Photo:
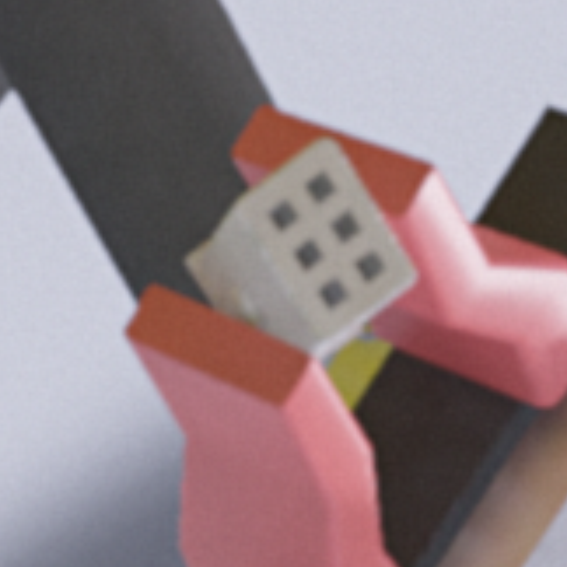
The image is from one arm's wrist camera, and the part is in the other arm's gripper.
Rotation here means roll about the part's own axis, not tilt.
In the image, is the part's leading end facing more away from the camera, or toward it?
toward
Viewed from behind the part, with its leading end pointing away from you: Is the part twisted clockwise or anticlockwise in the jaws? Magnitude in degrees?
anticlockwise, 22°
